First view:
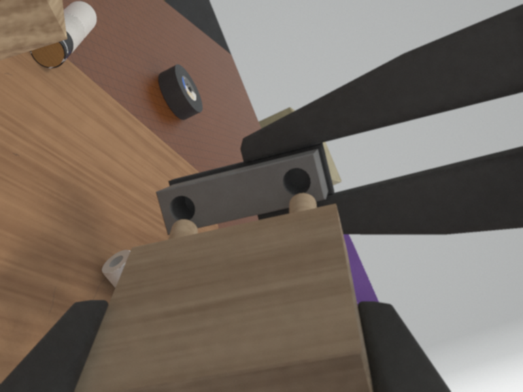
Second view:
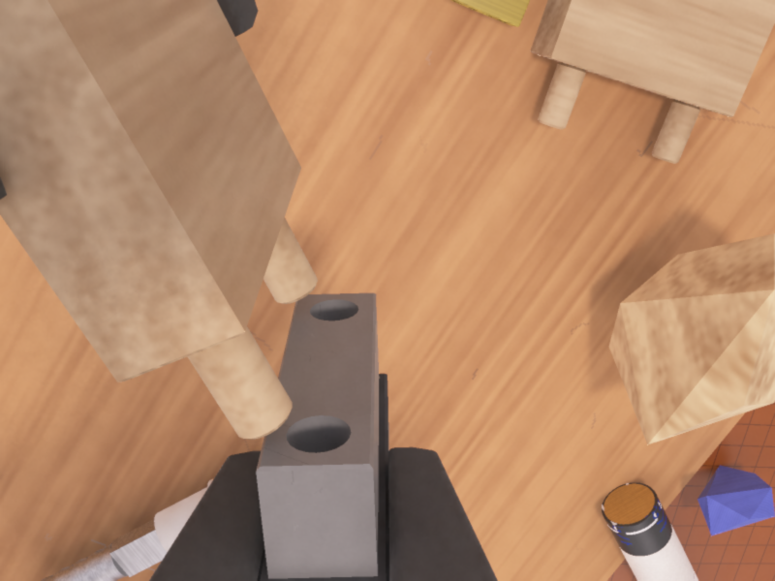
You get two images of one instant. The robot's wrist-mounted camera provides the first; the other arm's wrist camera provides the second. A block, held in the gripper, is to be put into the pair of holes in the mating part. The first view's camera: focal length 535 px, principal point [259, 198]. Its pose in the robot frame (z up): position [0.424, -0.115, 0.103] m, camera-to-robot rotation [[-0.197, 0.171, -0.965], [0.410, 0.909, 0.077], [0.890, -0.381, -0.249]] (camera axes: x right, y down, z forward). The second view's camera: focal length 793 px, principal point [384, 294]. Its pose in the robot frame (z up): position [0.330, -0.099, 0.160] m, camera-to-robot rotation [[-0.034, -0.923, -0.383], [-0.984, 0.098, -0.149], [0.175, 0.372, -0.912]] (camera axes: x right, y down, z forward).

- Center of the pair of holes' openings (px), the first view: [238, 195]
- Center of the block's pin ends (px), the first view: [242, 216]
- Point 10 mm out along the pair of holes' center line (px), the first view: [230, 201]
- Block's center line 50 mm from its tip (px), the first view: [228, 350]
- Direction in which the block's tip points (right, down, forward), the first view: [0.03, -0.50, 0.86]
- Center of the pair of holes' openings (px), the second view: [327, 363]
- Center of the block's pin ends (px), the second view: [284, 347]
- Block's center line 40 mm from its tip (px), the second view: [130, 79]
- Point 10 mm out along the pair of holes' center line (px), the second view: [323, 298]
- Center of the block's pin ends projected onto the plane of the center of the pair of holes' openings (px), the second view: [286, 365]
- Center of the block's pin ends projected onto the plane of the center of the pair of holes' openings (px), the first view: [244, 214]

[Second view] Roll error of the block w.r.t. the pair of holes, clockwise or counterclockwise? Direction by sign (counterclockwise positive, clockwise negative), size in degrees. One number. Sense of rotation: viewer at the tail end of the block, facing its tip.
-1

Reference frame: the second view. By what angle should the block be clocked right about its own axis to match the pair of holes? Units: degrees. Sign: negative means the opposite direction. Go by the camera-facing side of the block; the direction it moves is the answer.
1

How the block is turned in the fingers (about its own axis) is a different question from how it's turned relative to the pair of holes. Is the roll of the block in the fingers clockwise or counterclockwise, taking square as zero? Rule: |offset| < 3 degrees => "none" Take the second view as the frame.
Counterclockwise

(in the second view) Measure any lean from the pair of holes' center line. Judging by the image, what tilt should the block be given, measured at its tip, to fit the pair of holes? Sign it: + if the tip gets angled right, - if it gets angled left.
-22°
